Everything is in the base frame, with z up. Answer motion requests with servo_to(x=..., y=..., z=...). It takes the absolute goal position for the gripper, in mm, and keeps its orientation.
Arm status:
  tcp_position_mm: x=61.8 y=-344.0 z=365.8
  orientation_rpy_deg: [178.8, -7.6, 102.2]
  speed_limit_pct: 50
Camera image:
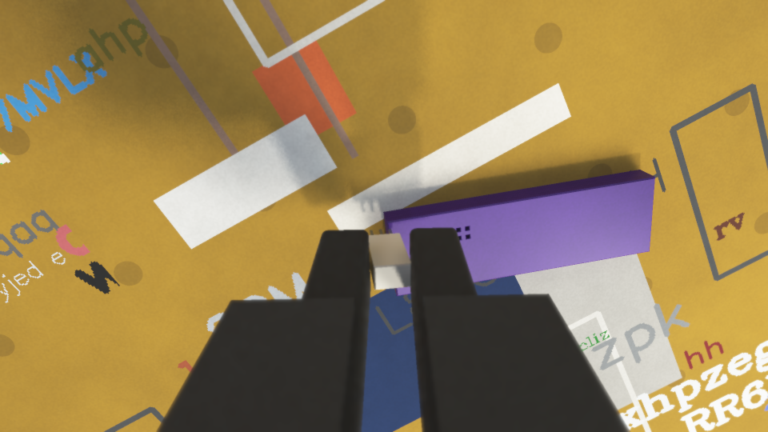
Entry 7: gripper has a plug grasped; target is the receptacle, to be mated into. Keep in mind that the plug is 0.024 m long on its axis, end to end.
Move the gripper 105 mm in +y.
servo_to(x=61.8, y=-239.0, z=365.8)
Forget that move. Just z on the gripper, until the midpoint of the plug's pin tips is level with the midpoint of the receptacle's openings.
servo_to(x=61.8, y=-344.0, z=365.6)
